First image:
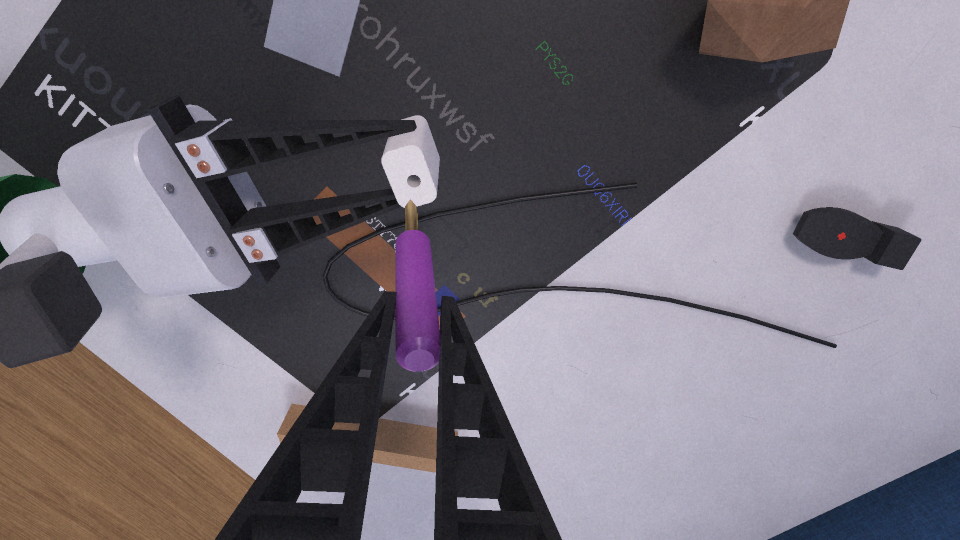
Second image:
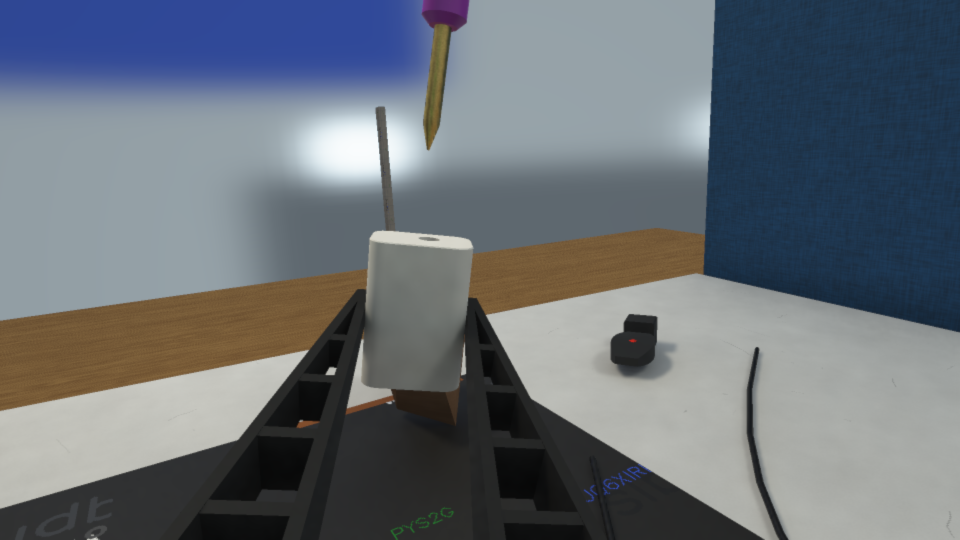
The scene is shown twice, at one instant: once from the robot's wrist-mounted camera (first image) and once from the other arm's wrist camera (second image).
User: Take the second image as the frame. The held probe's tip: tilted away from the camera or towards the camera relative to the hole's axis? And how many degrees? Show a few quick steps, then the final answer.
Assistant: Tip at (428, 150)
30 mm back along its center line: (443, 23)
If it were straight, that would be at (438, 19)
The difference has a component of 2.5 px away from the camera
At about 0.91 px/mm, that's 2.5 / 0.91 = 2.7 mm
Its tail end leans asin(2.7 / 30) = 5° that way, so its tip points towards the camera
Answer: Towards, 5 deg

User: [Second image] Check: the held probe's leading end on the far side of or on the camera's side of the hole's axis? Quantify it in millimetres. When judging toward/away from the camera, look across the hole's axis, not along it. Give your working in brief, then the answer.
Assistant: The second image: tip at (428, 150), hole at (429, 239)
The first image: tip at (410, 200), hole at (413, 181)
Let g be the gap along the axis, d the offset away from the second image's camera, and s the offset to the right in the second image
s ≈ -2.1 mm
In the second image it looks 21.8 mm out along the axis: 0.98 g + 0.18 d = 21.8
In the first image it looks -0.1 mm across the axis (right is positive): 0.88 d + 0.48 s = -0.1
Solving: g = 22.1 mm, d = 1.0 mm
Answer: Far side, 1.0 mm

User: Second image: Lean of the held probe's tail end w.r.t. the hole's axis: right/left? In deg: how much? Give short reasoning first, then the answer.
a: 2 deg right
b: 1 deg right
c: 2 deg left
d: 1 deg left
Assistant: Tip at (428, 150)
30 mm back along its center line: (443, 23)
If it were straight, that would be at (438, 19)
The difference has a component of 5.0 px right
At about 4.25 px/mm, that's 5.0 / 4.25 = 1.2 mm
Its tail end leans asin(1.2 / 30) = 2° that way, so its tip points left
Answer: a

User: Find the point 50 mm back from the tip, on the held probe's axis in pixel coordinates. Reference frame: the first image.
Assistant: (414, 279)

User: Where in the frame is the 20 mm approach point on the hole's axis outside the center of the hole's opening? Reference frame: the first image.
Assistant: (410, 203)

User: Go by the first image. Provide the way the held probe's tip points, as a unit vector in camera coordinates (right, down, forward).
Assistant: [-0.13, -0.55, 0.82]

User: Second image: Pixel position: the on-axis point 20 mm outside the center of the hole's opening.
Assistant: (436, 159)

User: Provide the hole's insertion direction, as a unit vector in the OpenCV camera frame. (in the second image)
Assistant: [-0.11, 0.97, 0.22]

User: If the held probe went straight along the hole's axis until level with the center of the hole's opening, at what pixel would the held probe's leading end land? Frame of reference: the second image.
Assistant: (420, 237)

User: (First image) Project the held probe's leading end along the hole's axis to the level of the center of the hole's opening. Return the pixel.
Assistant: (414, 175)
